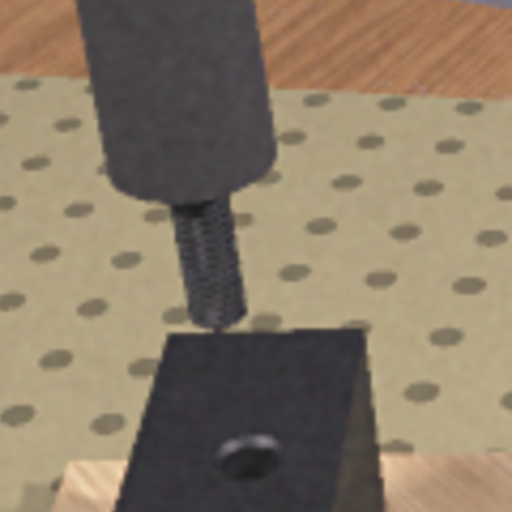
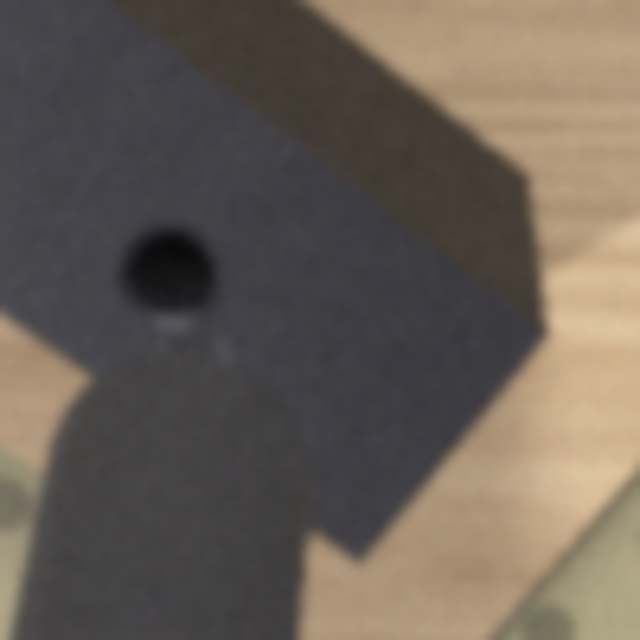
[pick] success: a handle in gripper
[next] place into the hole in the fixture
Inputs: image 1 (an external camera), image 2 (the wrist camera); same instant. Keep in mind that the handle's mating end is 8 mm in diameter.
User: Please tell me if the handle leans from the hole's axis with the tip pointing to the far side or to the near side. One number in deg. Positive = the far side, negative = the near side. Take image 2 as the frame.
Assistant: 0.0

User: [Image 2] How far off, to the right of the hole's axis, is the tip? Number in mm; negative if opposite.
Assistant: 3.4
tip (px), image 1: (219, 315)
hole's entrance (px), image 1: (249, 457)
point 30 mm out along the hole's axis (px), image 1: (218, 274)
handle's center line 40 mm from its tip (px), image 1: (172, 41)
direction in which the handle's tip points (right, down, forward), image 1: [0.08, 0.79, 0.60]
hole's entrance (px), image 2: (173, 277)
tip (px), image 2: (196, 370)
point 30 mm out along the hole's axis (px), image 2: (151, 401)
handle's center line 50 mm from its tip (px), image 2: (158, 629)
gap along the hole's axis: 21.7 mm
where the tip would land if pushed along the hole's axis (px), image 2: (209, 283)
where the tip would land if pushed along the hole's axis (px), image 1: (241, 445)

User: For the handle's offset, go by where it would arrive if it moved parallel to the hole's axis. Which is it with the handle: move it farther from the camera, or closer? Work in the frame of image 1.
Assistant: Move it closer to the camera, 3.3 mm.

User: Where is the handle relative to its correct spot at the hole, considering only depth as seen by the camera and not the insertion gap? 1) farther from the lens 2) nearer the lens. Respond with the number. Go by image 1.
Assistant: 1
